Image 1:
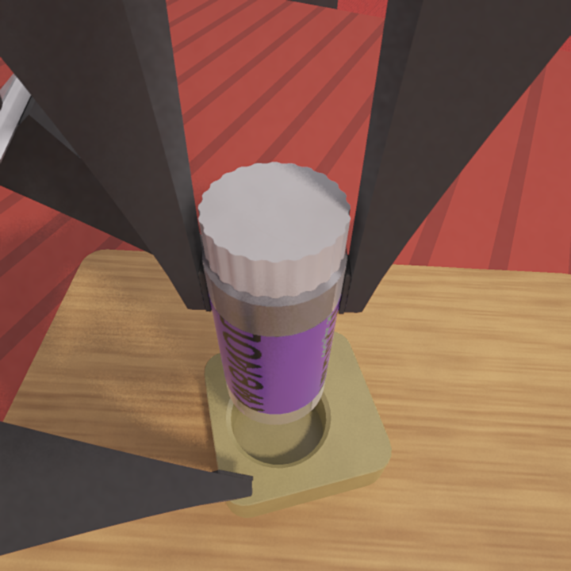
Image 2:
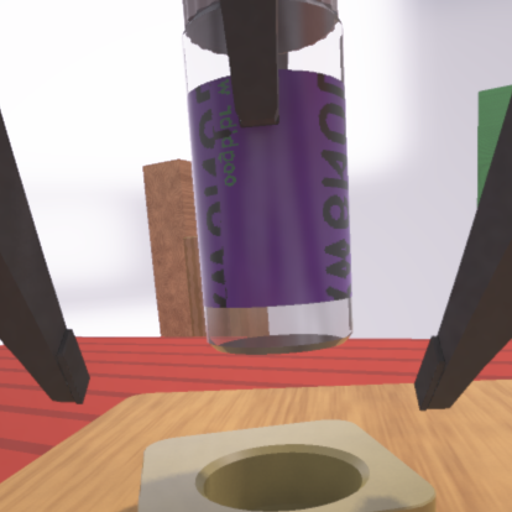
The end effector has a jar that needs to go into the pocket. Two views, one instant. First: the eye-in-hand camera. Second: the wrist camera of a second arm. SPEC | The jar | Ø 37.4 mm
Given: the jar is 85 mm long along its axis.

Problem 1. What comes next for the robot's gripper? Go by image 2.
It's lined up and straight, so push it straight in.

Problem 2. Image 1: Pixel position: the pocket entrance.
(278, 413)

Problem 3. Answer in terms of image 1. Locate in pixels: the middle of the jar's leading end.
(275, 379)

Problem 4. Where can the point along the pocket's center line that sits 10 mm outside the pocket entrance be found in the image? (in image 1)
(278, 404)

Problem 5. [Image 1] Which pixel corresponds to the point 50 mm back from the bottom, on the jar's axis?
(275, 300)

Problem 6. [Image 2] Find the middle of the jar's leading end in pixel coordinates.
(280, 343)

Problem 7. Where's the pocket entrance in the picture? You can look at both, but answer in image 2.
(281, 472)

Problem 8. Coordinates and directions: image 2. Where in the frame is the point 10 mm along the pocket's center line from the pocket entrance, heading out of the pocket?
(279, 437)

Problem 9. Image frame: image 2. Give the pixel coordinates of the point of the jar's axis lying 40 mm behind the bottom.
(270, 180)

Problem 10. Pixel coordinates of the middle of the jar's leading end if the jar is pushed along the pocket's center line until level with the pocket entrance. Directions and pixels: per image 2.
(288, 474)

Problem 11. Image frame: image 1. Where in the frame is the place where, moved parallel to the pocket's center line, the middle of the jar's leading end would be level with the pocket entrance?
(275, 417)
